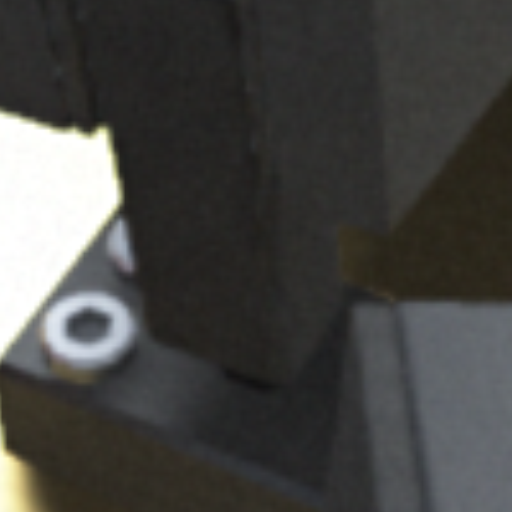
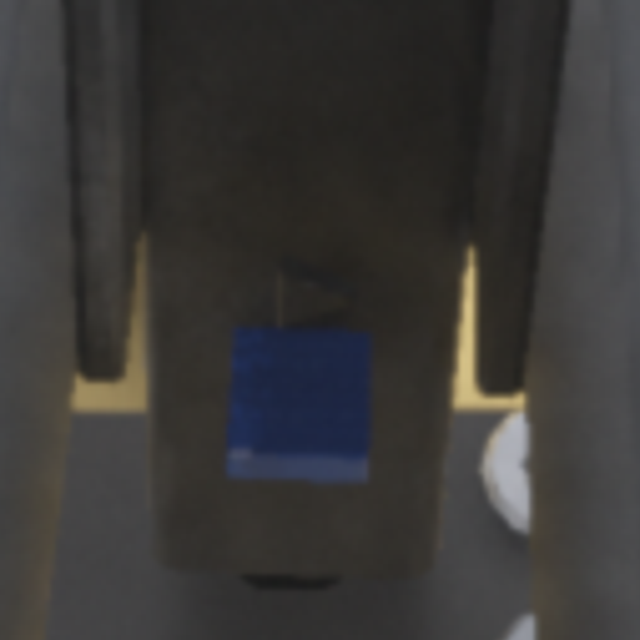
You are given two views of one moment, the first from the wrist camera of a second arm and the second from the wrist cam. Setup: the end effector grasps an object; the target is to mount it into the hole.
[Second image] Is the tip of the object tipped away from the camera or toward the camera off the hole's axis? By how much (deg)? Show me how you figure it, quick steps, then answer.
If it were straight, the object would be seen about 32° from end-on
It's seen about 34° from end-on
Its back end leans 34 - 32 = 2° away from the camera, so its tip points toward the camera
Final answer: 2 degrees toward
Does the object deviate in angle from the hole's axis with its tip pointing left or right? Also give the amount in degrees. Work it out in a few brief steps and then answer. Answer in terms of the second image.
Tip at (293, 551)
20 mm back along its center line: (307, 213)
If it were straight, that would be at (266, 232)
The difference has a component of 42.1 px right
At about 29.17 px/mm, that's 42.1 / 29.17 = 1.4 mm
Its back end leans asin(1.4 / 20) = 4° that way, so its tip points left
Final answer: 4 degrees left
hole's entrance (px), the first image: (253, 371)
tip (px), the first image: (252, 364)
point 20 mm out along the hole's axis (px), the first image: (247, 155)
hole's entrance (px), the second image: (292, 559)
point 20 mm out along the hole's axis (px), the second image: (265, 243)
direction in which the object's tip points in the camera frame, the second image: [-0.04, 0.78, 0.63]
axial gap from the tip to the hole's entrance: 0.7 mm
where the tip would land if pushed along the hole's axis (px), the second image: (294, 561)
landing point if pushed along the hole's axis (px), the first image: (252, 370)
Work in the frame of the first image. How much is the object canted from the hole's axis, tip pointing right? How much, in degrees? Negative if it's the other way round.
5
